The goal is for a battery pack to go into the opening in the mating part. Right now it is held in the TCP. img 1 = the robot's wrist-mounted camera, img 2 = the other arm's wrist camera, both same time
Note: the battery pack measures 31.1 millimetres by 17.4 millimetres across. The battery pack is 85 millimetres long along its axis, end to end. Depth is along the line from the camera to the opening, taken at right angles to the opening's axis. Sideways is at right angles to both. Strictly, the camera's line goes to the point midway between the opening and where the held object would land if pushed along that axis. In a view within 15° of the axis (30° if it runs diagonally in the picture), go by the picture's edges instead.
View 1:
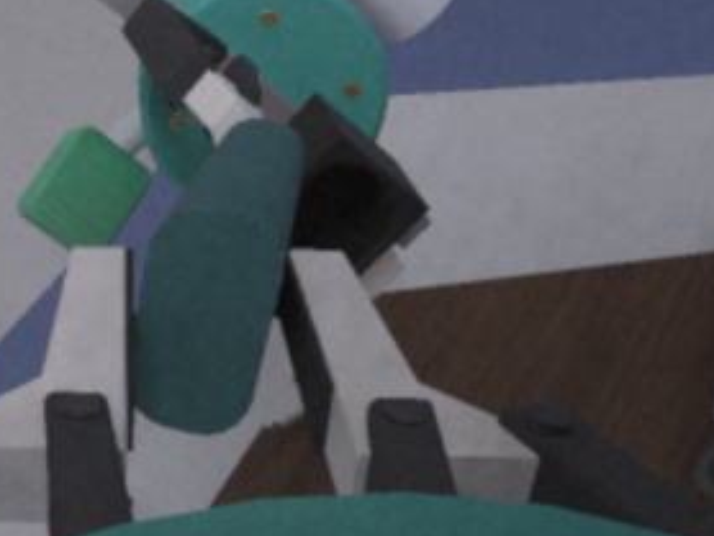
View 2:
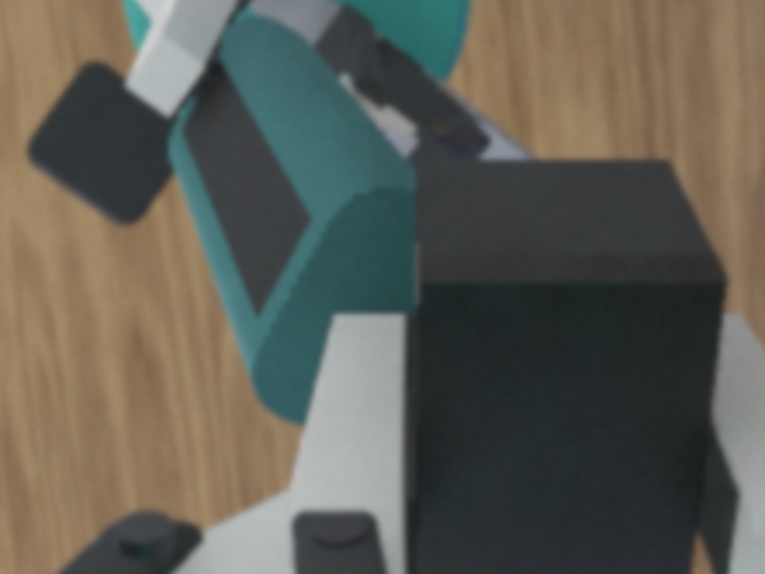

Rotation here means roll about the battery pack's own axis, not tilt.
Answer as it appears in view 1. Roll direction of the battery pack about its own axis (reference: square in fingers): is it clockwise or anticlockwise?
clockwise

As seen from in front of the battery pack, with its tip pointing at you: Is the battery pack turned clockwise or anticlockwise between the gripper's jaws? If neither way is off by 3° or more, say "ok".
anticlockwise

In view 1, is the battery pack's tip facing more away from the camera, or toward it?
away

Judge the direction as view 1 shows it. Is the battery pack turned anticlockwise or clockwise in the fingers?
clockwise
